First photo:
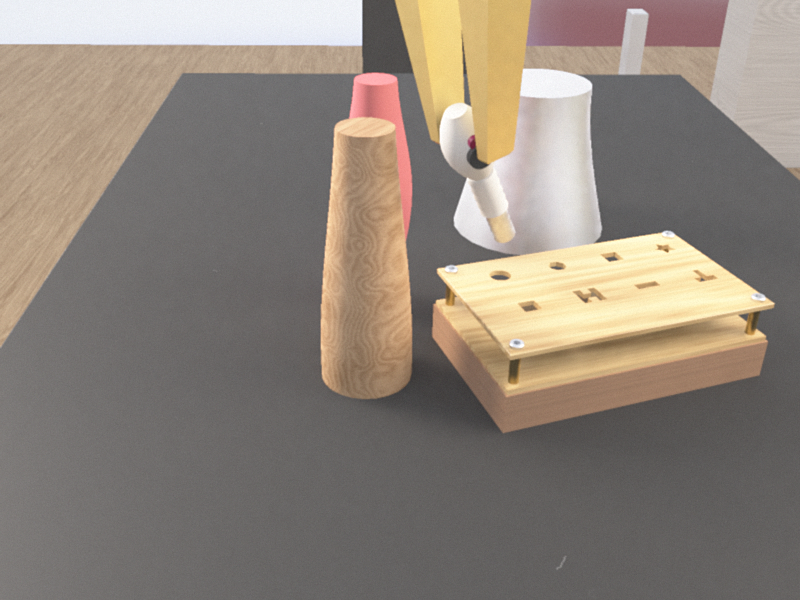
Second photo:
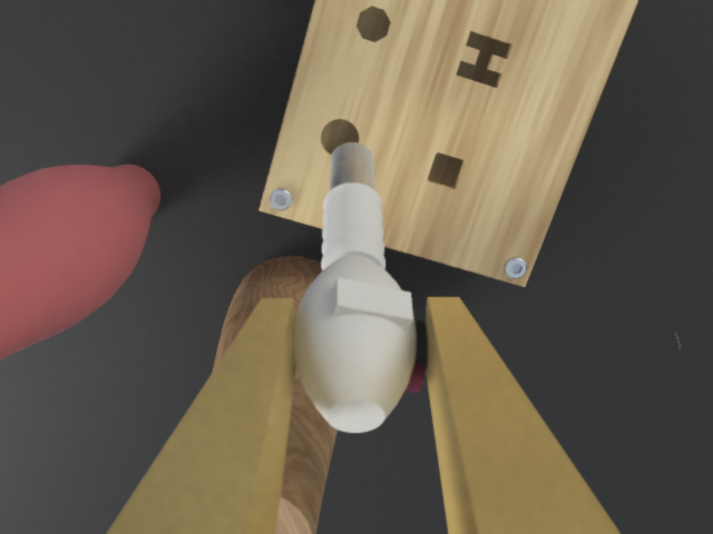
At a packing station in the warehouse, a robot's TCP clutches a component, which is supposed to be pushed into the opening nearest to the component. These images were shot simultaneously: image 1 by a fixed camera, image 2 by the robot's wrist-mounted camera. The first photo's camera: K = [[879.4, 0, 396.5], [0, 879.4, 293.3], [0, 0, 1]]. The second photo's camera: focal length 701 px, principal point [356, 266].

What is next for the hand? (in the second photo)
Tilt the component's tail end 27° toward the top of the picture, pivoting on its tip. Move the component 3.2 mm to the left and 2.2 mm toward the top of the picture. Then guide it straight in.
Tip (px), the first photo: [504, 235]
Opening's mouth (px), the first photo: [500, 275]
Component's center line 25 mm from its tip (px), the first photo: [490, 198]
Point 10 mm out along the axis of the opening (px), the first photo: [501, 257]
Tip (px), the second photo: [351, 159]
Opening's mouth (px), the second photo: [339, 138]
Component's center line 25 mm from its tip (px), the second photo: [352, 222]
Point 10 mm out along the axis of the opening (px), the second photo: [339, 143]
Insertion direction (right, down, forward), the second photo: [-0.02, -0.30, 0.95]
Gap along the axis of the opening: 24.6 mm
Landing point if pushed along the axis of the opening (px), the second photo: [350, 146]
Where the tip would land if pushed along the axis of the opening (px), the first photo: [501, 279]

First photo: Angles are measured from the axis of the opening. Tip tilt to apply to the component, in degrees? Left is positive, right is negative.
+19°
